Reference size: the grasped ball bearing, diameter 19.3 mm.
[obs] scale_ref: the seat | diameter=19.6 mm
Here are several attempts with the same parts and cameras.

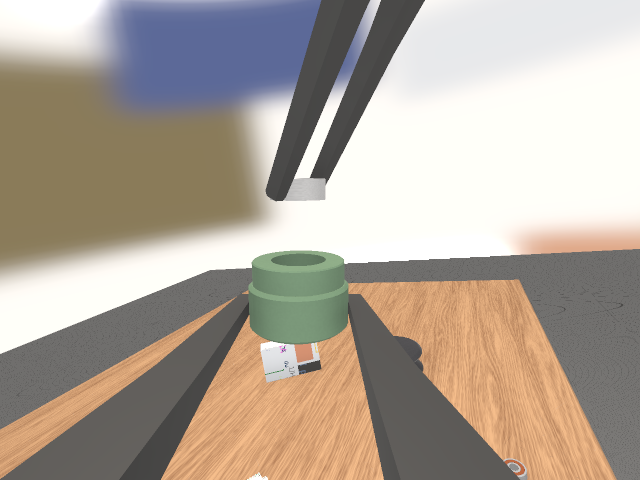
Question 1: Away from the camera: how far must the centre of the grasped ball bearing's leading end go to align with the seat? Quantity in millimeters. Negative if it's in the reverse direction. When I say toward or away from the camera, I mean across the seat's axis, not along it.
0.0
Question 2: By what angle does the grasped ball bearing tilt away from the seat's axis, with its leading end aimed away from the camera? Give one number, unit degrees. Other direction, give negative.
0
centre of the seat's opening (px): [298, 259]
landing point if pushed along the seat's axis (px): [298, 259]
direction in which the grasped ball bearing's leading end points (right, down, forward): [0.00, 0.99, 0.17]

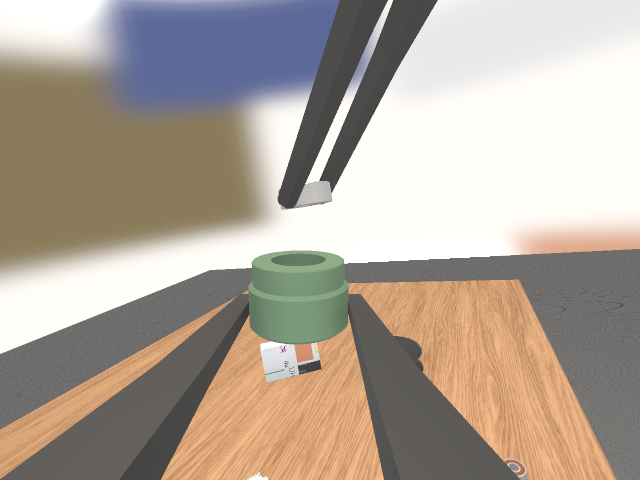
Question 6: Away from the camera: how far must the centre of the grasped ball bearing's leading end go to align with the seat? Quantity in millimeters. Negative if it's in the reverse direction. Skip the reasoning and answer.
-6.5
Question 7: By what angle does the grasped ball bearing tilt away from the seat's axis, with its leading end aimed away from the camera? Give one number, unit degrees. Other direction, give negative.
-7
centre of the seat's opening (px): [298, 259]
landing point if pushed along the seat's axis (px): [307, 255]
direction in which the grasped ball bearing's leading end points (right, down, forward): [0.16, 0.98, 0.06]

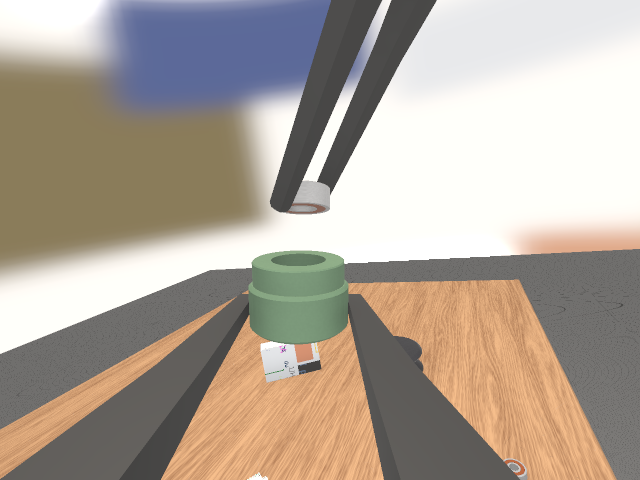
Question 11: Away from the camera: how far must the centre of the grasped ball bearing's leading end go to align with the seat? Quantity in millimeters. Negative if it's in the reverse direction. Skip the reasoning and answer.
+3.3
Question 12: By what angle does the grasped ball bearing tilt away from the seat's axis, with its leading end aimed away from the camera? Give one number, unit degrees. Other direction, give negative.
-17
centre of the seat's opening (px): [298, 259]
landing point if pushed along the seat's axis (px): [302, 261]
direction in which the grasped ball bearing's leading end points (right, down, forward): [0.00, 0.99, -0.12]

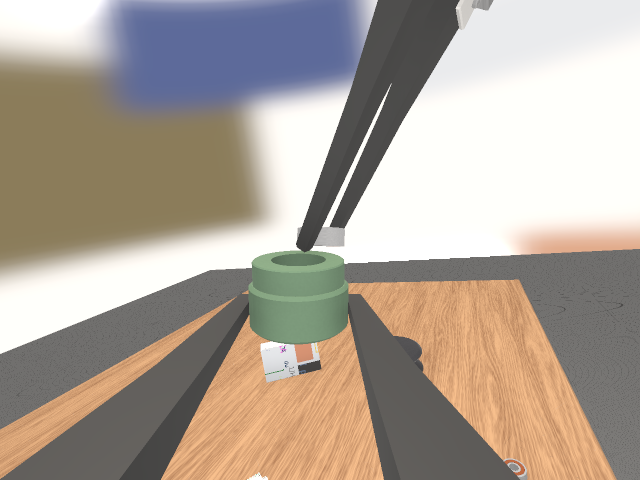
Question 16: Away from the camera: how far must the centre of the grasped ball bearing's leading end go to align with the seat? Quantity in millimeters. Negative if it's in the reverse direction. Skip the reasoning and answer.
-14.9
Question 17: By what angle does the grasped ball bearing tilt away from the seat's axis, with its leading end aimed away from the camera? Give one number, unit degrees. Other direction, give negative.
-11
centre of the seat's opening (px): [298, 259]
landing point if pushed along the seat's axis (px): [320, 250]
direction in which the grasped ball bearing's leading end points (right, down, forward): [-0.02, 1.00, -0.03]

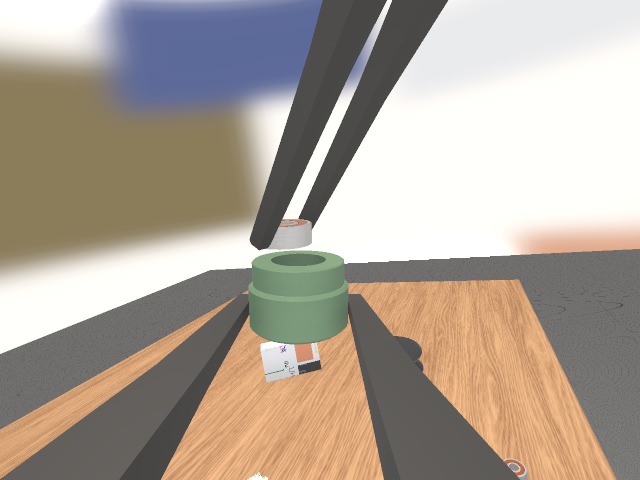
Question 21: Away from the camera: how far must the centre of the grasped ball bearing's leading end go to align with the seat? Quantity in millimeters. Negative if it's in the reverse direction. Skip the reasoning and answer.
+1.6
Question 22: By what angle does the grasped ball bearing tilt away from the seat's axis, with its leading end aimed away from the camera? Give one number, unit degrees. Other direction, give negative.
+2
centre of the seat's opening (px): [298, 259]
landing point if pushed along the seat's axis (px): [284, 260]
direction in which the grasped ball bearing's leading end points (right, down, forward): [0.02, 0.98, 0.21]

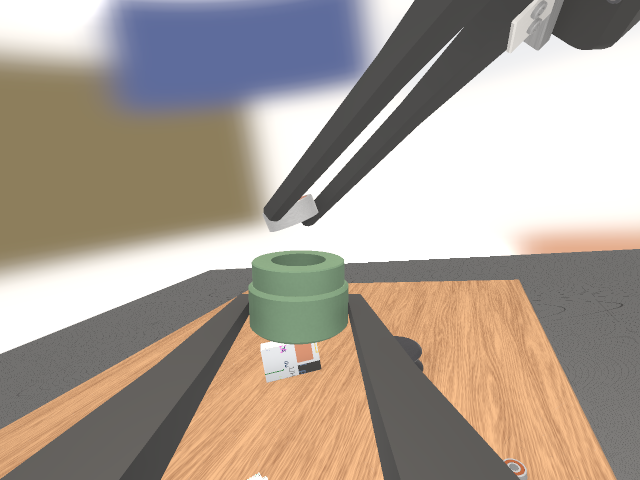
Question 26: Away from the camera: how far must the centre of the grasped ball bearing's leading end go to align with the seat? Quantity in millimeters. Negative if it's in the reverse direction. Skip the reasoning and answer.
-4.9
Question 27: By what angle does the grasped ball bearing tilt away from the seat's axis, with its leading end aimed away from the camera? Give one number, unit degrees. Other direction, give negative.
+1
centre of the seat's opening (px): [298, 259]
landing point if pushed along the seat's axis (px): [294, 256]
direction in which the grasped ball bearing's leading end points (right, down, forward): [0.36, 0.91, 0.20]
